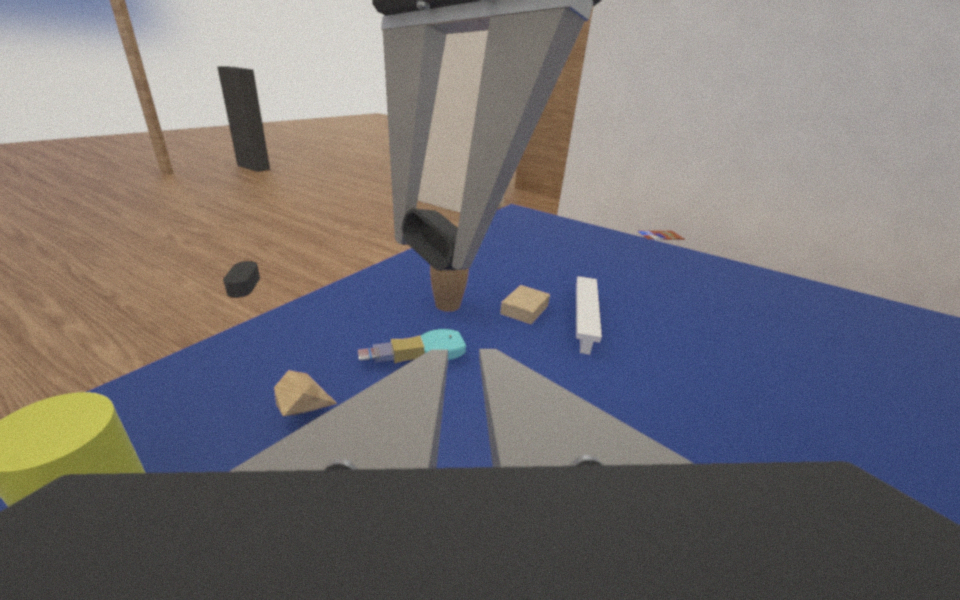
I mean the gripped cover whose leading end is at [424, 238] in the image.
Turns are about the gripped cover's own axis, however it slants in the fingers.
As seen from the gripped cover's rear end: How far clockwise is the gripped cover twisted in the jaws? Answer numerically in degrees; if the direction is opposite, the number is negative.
-15
